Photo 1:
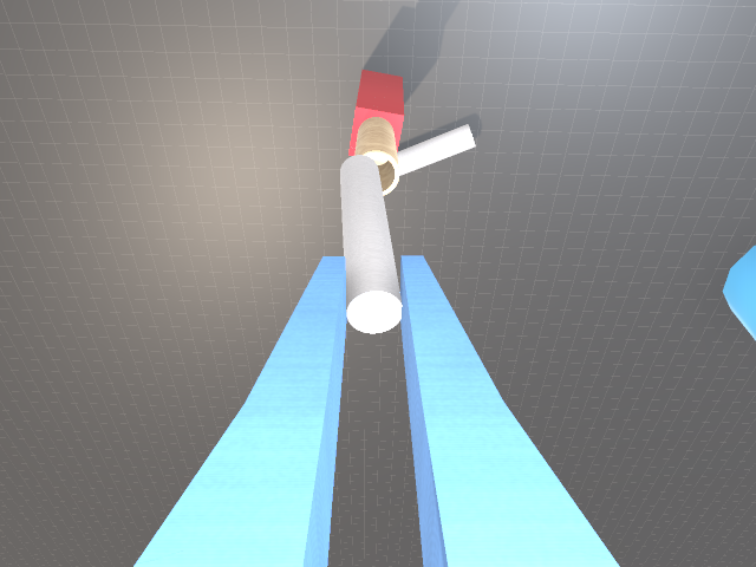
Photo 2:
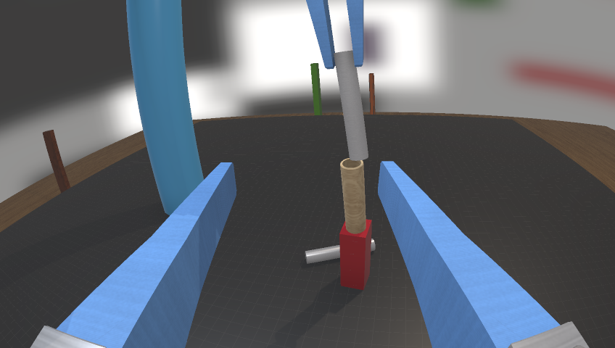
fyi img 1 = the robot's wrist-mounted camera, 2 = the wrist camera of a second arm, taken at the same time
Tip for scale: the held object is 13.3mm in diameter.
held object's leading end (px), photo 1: (359, 172)
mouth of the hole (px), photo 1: (376, 174)
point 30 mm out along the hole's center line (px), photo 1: (376, 203)
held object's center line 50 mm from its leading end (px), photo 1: (368, 257)
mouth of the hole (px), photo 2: (351, 163)
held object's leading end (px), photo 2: (359, 157)
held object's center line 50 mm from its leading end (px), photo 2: (349, 85)
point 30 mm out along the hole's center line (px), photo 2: (348, 124)
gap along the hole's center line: 5.7 mm
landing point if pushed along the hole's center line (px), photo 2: (359, 164)
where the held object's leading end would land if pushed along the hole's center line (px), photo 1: (359, 168)

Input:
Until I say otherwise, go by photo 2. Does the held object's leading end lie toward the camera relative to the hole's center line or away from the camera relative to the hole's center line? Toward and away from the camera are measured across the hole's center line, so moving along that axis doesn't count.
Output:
toward

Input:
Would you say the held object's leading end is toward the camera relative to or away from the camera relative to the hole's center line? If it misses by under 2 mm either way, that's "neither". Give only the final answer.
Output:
toward

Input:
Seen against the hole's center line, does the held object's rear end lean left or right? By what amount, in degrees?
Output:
left, 3°

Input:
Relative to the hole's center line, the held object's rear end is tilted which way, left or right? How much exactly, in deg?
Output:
left, 3°

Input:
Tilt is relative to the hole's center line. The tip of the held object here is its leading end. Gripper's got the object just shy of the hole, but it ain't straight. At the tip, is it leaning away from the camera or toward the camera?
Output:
Toward

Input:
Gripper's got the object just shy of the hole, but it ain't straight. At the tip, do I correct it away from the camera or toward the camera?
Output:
Away

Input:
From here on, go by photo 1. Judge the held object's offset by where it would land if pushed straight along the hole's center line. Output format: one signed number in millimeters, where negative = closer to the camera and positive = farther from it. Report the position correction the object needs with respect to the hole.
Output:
2.0

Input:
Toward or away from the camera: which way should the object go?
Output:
Away from the camera
